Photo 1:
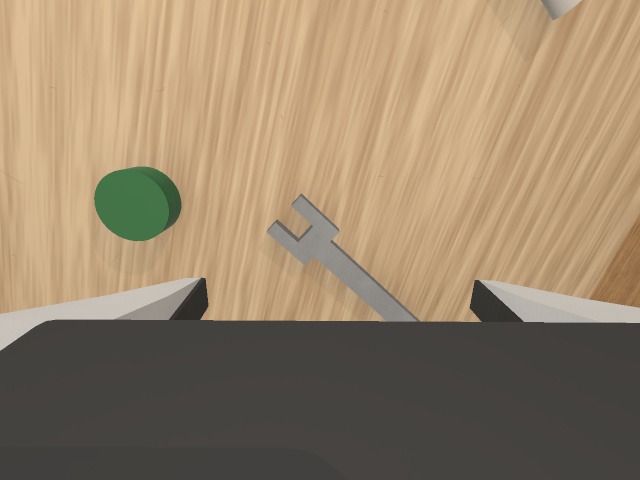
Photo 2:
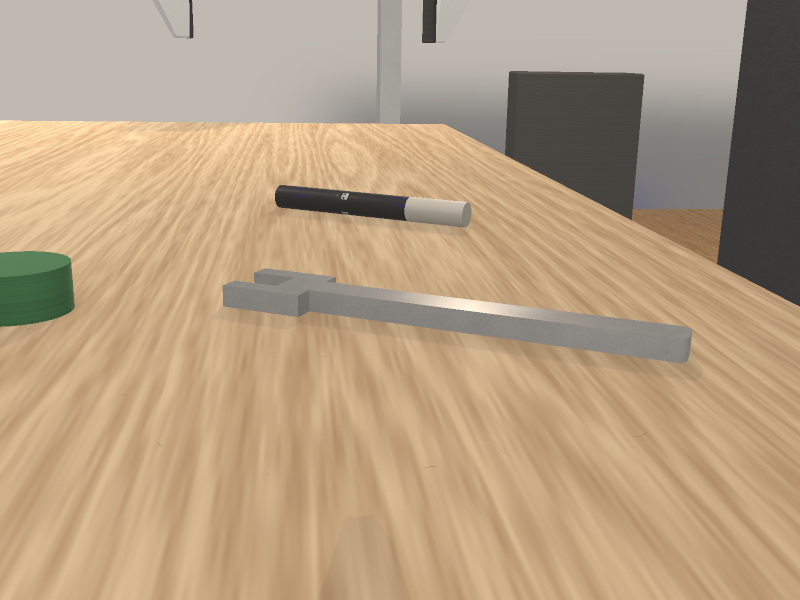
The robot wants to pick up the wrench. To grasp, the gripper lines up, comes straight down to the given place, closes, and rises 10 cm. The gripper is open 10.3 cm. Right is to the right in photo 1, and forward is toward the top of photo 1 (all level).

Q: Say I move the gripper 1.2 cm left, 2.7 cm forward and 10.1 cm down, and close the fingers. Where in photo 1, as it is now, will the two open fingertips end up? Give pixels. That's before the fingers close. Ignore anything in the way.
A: (233, 182) and (389, 184)

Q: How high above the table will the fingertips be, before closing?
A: 1.0 cm

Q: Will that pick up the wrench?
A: No

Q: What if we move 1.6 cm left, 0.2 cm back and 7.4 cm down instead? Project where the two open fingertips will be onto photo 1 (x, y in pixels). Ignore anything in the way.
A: (220, 237) and (388, 239)

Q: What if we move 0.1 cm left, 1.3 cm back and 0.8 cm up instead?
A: (202, 333) and (474, 335)

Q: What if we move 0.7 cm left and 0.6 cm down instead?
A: (194, 283) and (446, 285)

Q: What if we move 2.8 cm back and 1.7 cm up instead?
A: (201, 382) and (480, 382)

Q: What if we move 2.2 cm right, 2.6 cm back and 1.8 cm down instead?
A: (272, 322) and (491, 323)

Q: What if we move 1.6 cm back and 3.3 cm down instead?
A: (232, 289) and (436, 291)

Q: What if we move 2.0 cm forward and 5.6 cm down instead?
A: (237, 208) and (429, 211)

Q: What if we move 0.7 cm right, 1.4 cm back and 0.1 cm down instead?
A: (230, 320) and (483, 322)
